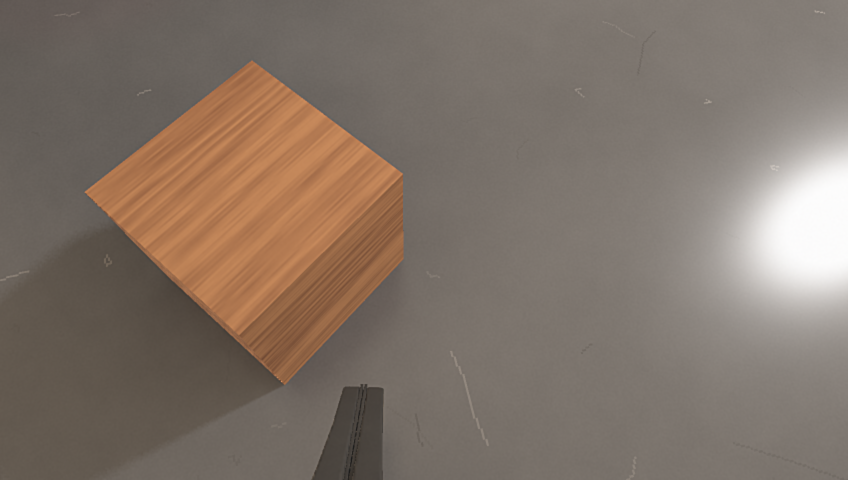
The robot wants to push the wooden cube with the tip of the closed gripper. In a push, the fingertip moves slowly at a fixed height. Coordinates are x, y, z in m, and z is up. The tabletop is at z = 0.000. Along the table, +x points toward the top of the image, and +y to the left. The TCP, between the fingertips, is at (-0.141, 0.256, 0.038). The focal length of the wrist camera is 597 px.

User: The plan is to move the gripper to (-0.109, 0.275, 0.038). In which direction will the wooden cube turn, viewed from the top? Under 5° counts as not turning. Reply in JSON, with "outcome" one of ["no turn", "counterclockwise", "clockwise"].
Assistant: {"outcome": "no turn"}

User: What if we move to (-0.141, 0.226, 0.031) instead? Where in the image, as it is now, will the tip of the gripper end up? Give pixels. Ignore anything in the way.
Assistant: (494, 404)

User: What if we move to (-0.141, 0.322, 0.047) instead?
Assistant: (34, 389)
